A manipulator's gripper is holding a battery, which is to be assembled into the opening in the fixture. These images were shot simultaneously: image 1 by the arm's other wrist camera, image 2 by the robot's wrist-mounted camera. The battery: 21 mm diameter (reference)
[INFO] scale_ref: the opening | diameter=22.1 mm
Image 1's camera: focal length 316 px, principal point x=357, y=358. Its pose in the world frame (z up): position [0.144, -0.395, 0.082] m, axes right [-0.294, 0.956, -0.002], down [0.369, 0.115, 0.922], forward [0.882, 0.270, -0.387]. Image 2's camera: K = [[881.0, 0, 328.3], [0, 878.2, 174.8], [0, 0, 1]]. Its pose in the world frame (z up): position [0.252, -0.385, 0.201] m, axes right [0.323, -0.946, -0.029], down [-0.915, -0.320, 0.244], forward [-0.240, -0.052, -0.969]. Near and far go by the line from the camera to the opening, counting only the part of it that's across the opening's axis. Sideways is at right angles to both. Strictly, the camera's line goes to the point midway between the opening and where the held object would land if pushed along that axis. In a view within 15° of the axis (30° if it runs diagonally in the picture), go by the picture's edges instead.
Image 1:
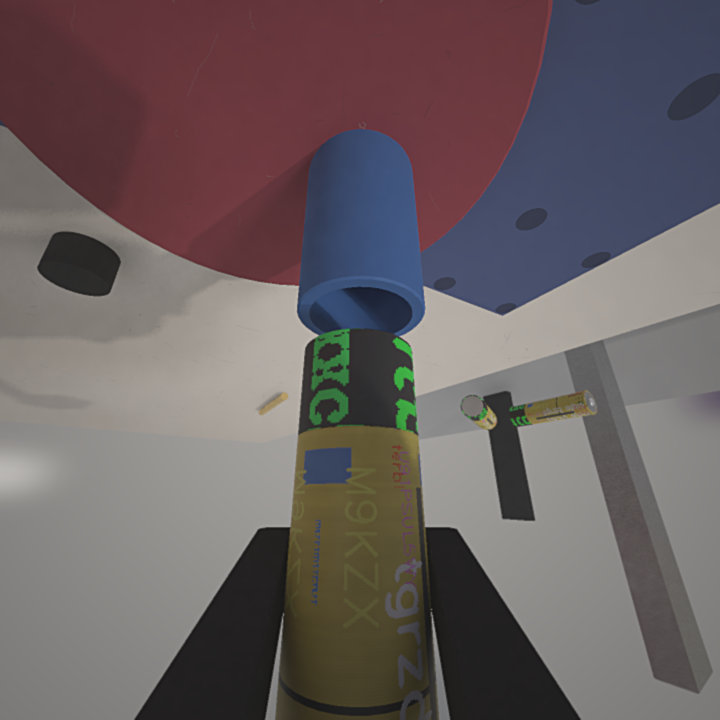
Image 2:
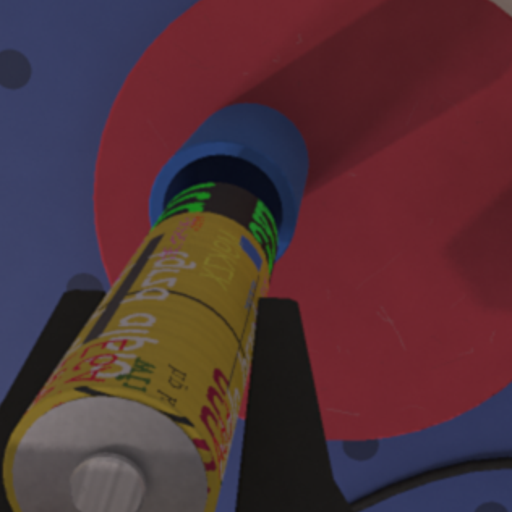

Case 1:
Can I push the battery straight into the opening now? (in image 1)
Not yet. Shift the battery 0.5 mm right and 2.1 mm farther from the camera. Then push it straight in.
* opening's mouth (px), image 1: x=360, y=317
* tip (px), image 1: x=358, y=353
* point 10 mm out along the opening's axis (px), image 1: x=361, y=360
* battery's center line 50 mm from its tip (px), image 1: x=357, y=693
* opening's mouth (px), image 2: x=222, y=213
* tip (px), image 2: x=217, y=239
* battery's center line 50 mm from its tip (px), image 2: x=154, y=382
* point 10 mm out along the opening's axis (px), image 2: x=214, y=229
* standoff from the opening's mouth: 9.3 mm
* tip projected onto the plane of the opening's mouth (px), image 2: x=225, y=223
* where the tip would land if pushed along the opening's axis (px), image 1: x=358, y=312
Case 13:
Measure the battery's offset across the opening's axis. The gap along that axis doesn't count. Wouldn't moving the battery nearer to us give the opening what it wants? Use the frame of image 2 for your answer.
Yes
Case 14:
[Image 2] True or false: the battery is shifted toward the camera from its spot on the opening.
False
